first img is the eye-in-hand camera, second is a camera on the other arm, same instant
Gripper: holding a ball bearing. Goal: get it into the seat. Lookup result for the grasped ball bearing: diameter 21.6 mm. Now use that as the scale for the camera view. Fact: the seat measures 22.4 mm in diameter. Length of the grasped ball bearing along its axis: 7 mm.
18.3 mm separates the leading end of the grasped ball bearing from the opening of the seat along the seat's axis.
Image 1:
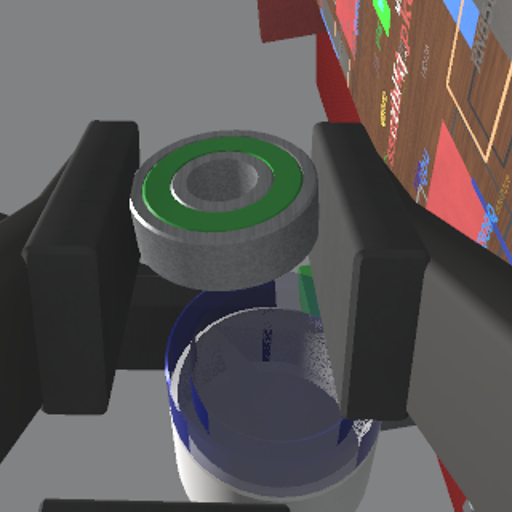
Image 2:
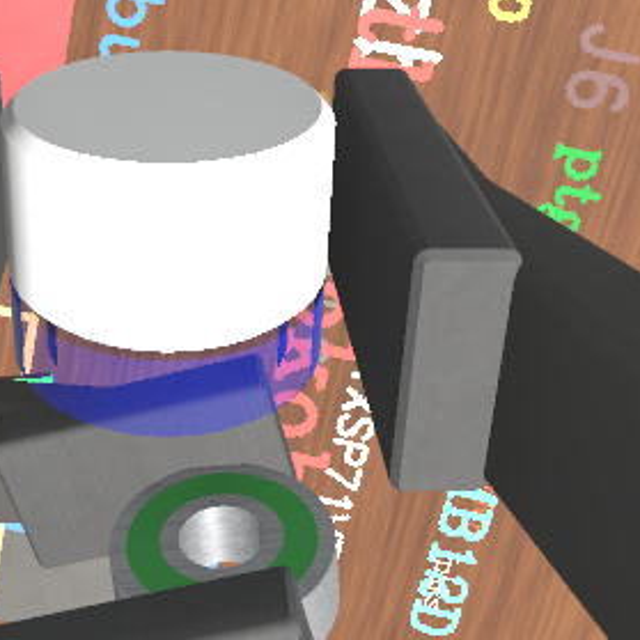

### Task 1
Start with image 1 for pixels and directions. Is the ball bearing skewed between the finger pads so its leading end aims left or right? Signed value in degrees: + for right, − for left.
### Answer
6
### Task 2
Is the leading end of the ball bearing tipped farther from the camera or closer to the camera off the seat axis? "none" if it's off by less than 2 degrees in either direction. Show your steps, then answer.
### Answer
Leading end at (227, 224)
10 mm back along its center line: (218, 154)
If it were straight, that would be at (225, 160)
The difference has a component of 5.7 px farther from the camera
At about 5.85 px/mm, that's 5.7 / 5.85 = 1.0 mm
Its rear end leans asin(1.0 / 10) = 6° that way, so its leading end points closer to the camera
So: closer
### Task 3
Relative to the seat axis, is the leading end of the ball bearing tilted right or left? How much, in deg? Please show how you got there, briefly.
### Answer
Leading end at (227, 224)
10 mm back along its center line: (218, 154)
If it were straight, that would be at (225, 160)
The difference has a component of 7.4 px left
At about 9.08 px/mm, that's 7.4 / 9.08 = 0.8 mm
Its rear end leans asin(0.8 / 10) = 5° that way, so its leading end points right
So: right, 5 degrees
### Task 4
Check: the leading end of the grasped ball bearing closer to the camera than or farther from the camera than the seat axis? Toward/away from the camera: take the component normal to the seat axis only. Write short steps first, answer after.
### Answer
Image 1: leading end at (227, 224), seat at (276, 354)
Image 2: leading end at (221, 535), seat at (167, 336)
Let g be the gap along the axis, d the offset away from image 1's camera, and s the offset to the right in image 1
s ≈ -6.0 mm
In image 1 it looks 14.1 mm out along the axis: 0.56 g + 0.82 d + 0.05 s = 14.1
In image 2 it looks 18.4 mm out along the axis: 0.82 g - 0.02 d - 0.57 s = 18.4
Solving: g = 18.4 mm, d = 5.0 mm
So: farther
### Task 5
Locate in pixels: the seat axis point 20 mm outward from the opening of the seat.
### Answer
(280, 246)
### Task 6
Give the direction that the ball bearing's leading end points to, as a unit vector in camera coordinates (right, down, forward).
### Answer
[0.11, 0.85, 0.52]
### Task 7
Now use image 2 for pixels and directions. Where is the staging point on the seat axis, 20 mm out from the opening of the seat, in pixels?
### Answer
(167, 504)
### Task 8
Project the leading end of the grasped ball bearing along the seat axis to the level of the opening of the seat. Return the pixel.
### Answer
(225, 375)
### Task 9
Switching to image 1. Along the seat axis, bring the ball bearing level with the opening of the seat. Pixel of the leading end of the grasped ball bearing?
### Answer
(230, 320)
